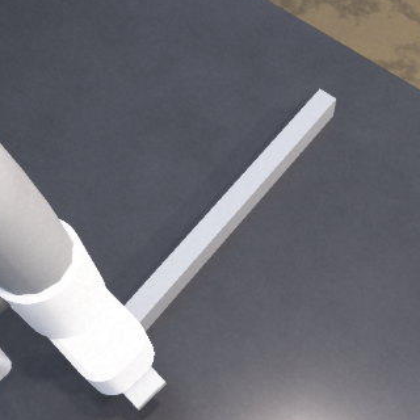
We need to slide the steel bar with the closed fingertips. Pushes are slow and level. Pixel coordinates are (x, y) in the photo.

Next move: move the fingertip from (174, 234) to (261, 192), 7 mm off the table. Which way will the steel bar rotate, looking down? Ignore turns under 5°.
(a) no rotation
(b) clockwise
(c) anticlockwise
a
